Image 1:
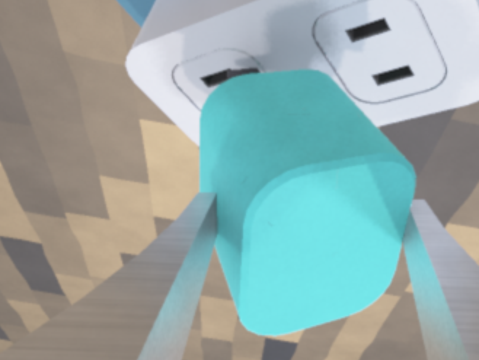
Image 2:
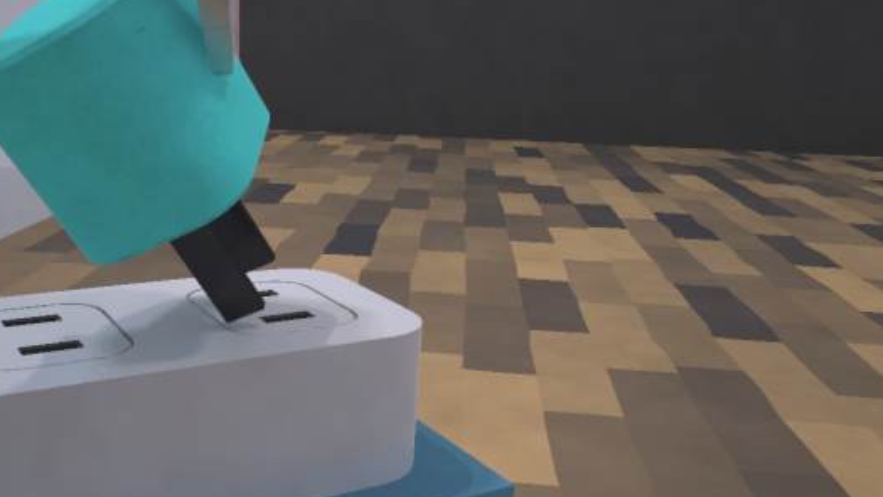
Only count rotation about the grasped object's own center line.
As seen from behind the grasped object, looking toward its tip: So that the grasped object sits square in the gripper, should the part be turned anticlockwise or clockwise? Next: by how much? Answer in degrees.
anticlockwise, 5 degrees
